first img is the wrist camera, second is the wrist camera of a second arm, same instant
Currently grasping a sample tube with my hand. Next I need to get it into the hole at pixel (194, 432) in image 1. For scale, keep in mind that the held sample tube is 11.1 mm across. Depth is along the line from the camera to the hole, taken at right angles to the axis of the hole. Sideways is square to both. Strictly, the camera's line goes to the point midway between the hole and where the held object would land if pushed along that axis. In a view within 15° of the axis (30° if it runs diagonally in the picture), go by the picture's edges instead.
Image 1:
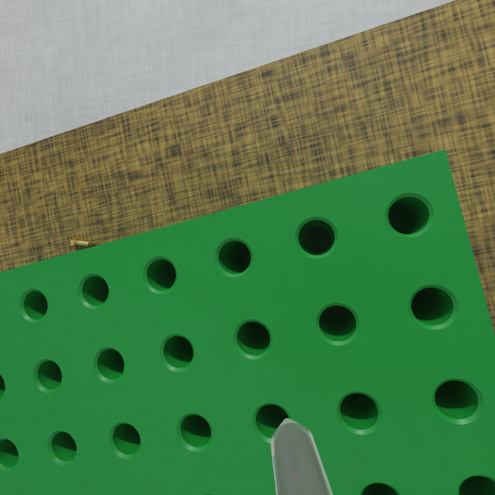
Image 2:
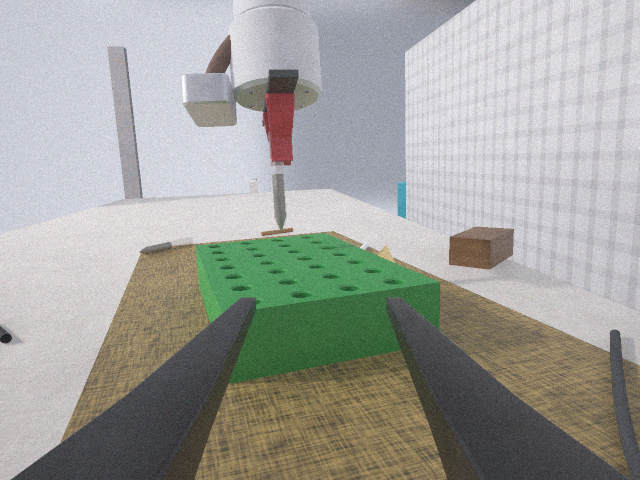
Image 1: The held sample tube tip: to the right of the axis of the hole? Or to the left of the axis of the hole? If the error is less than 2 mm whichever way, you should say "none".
right
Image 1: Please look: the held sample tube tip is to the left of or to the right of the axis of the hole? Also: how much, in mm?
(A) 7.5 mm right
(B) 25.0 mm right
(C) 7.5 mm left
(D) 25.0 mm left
B
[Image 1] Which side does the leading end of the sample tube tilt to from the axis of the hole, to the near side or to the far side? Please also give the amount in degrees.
far side, 6 deg
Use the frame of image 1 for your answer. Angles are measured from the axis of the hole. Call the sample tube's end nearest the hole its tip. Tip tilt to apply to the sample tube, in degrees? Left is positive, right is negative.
-12°
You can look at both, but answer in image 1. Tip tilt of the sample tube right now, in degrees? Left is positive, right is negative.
+12°
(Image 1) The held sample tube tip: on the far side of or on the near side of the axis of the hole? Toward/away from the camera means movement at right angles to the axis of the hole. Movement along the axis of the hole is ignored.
near side
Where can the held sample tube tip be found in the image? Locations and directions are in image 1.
(287, 423)
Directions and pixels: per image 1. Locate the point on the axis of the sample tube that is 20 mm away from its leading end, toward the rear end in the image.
(298, 472)
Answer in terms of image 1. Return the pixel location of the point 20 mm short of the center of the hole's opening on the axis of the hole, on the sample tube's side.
(168, 470)
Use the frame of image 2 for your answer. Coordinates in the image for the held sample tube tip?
(281, 229)
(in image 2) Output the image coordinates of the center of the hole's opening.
(305, 258)
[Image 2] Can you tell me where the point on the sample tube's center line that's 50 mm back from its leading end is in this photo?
(277, 169)
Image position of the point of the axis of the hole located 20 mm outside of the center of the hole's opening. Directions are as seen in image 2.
(304, 232)
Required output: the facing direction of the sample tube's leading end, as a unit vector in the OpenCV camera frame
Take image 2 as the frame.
[0.07, 1.00, -0.04]
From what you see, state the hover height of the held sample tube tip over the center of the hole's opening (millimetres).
17.5 mm
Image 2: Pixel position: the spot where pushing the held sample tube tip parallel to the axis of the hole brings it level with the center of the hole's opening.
(282, 250)
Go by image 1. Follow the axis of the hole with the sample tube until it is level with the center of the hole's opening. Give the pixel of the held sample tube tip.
(292, 395)
